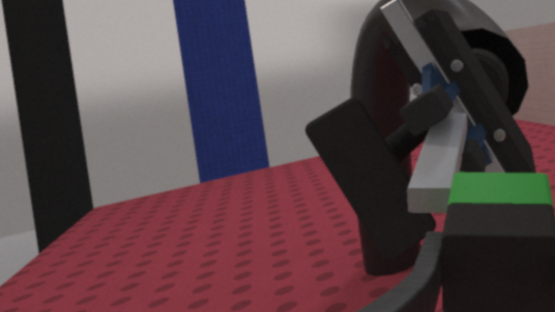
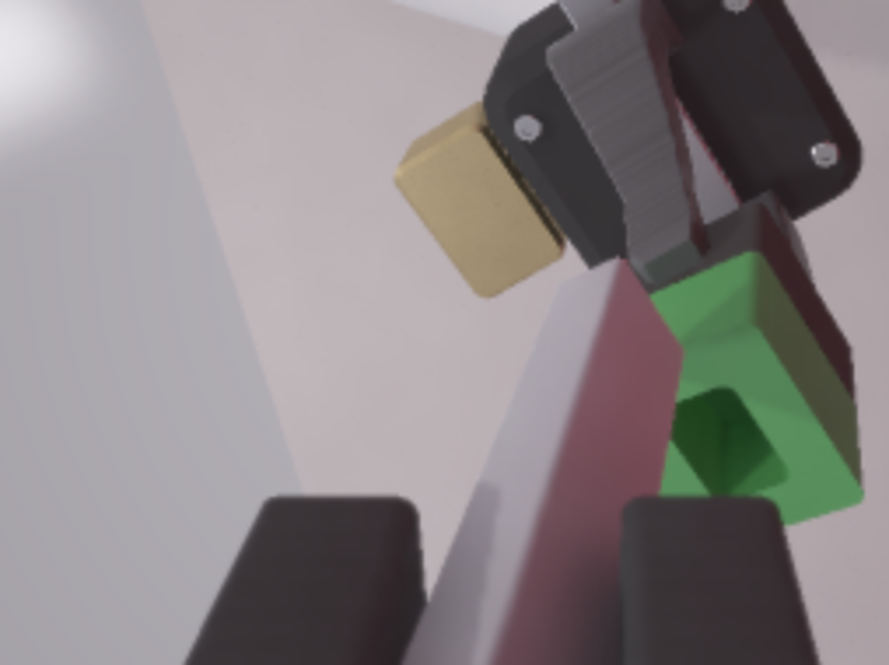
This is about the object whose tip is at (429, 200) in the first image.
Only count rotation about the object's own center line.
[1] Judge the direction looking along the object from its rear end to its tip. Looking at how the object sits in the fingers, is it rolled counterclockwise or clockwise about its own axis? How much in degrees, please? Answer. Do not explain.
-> Counterclockwise, 32°
